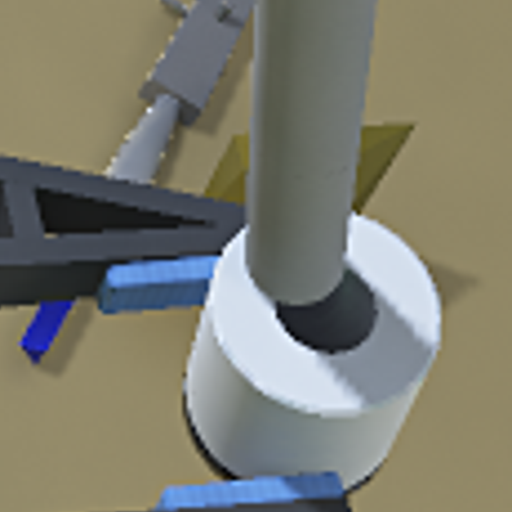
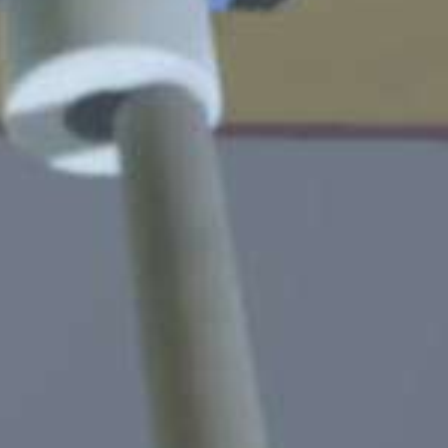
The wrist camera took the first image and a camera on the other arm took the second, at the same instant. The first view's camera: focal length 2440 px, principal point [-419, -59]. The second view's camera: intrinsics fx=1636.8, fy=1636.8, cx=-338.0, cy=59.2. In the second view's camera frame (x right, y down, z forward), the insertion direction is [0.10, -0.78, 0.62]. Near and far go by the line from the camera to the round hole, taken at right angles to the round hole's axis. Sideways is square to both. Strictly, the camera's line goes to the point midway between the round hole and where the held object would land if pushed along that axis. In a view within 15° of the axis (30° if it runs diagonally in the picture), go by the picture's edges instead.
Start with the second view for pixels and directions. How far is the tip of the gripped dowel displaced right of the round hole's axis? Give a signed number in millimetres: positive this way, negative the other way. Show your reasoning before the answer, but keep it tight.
Tip at [159, 112], round hole at [110, 116]
Gap along the axis ≈ 0.5 mm
Pushed straight in, it lands at [159, 107]
Its miss has a component of 49.6 px right
Scale that way ≈ 11.63 px/mm
Offset = 49.6 / 11.63 = 4.3 mm
Final answer: 4.3
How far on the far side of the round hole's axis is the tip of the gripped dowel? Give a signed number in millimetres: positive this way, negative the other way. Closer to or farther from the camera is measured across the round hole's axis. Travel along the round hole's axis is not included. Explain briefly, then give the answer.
The second view: tip at [159, 112], round hole at [110, 116]
The first view: tip at [294, 263], round hole at [325, 306]
Let g be the gap along the axis, d the offset away from the second view's camera, and s the offset to the right in the second view
s ≈ 4.3 mm
In the second view it looks 0.0 mm out along the axis: 0.8 g + 0.59 d - 0.01 s = 0.0
In the first view it looks -3.6 mm across the axis (right is positive): 0.69 d - 0.73 s = -3.6
Solving: g = 0.5 mm, d = -0.7 mm
Final answer: -0.7
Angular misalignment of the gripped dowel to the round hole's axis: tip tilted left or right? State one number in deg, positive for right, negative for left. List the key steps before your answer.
Tip at [159, 112]
30 mm back along its center line: [201, 400]
If it were straight, that would be at [193, 422]
The difference has a component of 9.4 px right
At about 13.67 px/mm, that's 9.4 / 13.67 = 0.7 mm
Its back end leans asin(0.7 / 30) = 1° that way, so its tip points left
Final answer: -1
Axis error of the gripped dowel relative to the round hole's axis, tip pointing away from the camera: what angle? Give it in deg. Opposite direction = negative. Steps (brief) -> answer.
If it were straight, the gripped dowel would be seen about 54° from end-on
It's seen about 47° from end-on
Its back end leans 54 - 47 = 7° closer to the camera, so its tip points farther from the camera
Final answer: 7
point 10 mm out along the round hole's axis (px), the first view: [345, 255]
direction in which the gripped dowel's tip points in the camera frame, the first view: [0.21, 0.51, 0.83]
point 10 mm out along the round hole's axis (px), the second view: [118, 209]
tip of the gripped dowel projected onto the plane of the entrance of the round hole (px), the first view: [293, 266]
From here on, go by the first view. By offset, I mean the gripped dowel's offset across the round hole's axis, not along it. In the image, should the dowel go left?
No
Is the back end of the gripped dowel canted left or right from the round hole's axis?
left
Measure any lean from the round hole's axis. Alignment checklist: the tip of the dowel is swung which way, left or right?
right
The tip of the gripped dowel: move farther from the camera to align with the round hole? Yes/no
no
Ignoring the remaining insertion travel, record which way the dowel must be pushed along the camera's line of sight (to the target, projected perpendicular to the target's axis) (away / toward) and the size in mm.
Toward, 2.5 mm
